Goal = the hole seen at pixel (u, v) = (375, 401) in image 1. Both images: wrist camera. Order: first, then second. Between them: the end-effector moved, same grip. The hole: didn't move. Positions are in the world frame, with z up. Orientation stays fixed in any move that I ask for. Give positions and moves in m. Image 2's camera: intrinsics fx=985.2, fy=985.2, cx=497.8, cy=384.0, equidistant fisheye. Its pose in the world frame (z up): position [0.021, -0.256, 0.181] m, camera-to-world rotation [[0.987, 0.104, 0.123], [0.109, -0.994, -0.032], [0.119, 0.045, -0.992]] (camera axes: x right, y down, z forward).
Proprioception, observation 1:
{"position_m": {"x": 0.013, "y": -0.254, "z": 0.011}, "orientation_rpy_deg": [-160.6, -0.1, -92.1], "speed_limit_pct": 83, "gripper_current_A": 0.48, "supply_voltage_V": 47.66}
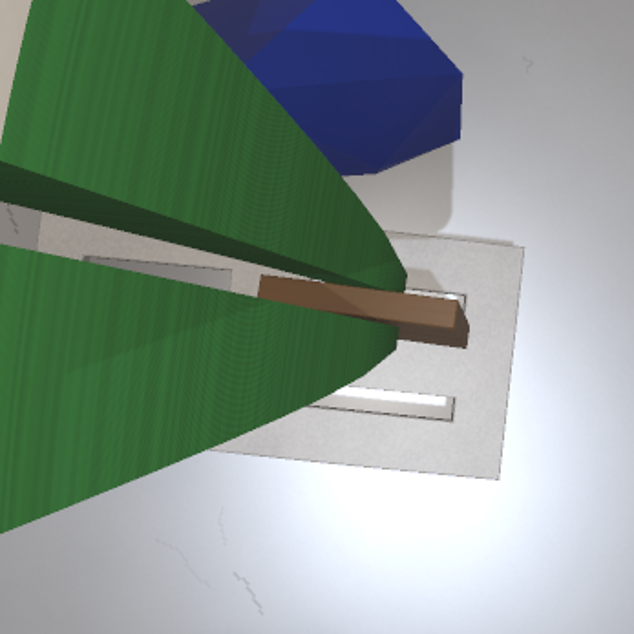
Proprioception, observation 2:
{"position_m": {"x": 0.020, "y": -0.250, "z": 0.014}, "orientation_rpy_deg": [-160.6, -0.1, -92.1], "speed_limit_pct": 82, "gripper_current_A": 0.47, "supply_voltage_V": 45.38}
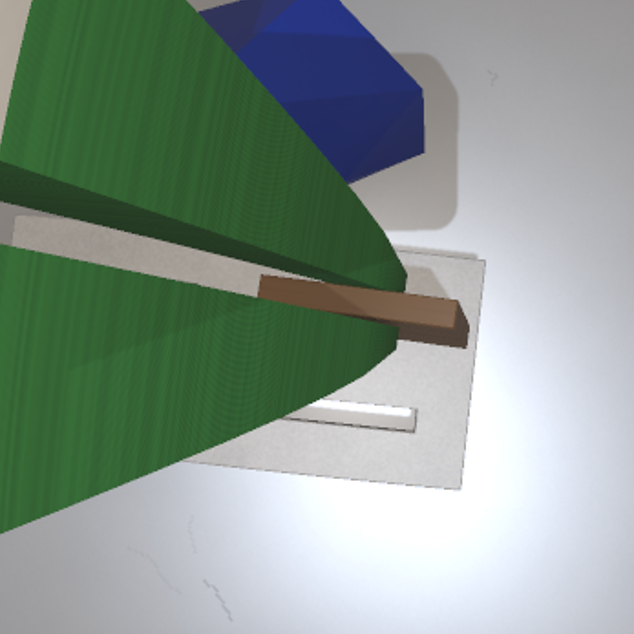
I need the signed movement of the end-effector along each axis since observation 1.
{"x": 0.007, "y": 0.004, "z": 0.003}
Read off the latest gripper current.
0.47 A
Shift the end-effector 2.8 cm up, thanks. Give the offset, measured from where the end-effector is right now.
{"x": 0.000, "y": 0.000, "z": 0.028}
